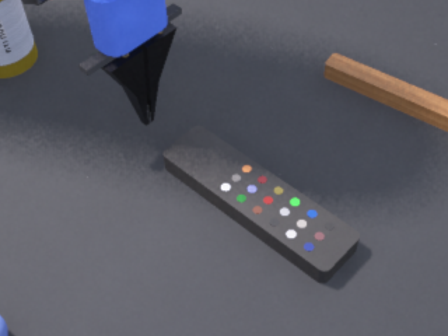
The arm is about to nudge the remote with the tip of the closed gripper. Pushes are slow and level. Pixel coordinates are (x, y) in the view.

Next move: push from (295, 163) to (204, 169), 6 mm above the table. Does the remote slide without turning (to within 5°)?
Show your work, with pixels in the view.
In the view, it goes mostly left.
The center of mass is at (255, 198).
The push's line passes above the center of mass.
Pushing left, above the center of mass, turns it counterclockwise.
Answer: No
